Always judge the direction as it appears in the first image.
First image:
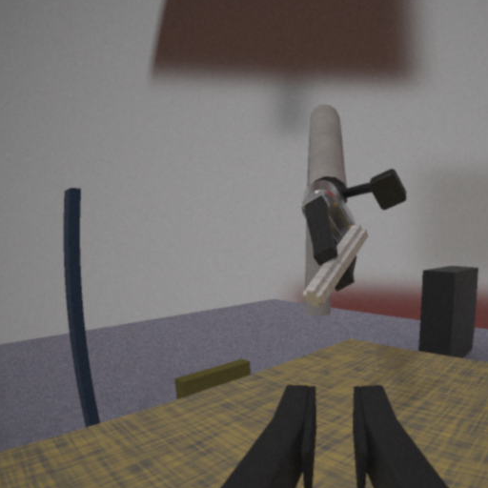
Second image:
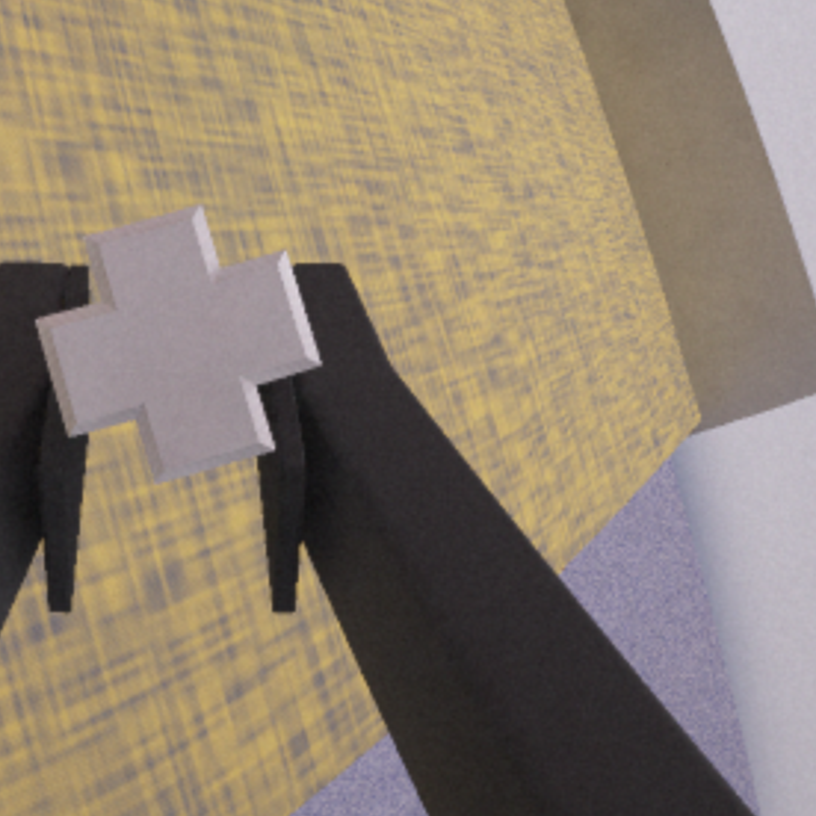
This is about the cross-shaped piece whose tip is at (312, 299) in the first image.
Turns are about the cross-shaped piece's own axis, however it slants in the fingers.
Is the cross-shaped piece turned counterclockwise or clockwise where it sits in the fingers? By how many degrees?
16° clockwise

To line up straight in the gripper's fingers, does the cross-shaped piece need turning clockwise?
no

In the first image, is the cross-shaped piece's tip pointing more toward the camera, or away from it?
toward
